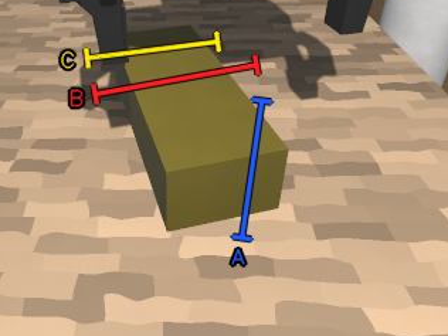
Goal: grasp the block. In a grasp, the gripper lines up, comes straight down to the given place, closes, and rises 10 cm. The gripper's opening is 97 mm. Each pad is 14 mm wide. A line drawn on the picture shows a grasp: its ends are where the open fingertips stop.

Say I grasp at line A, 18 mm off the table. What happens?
It slips out as the fingers close.
